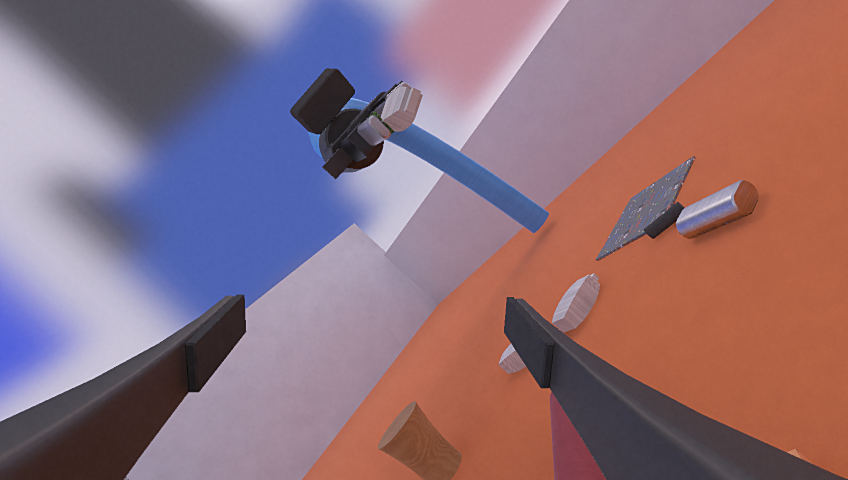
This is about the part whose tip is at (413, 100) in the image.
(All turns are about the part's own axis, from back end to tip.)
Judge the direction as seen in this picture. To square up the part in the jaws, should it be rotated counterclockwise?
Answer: no
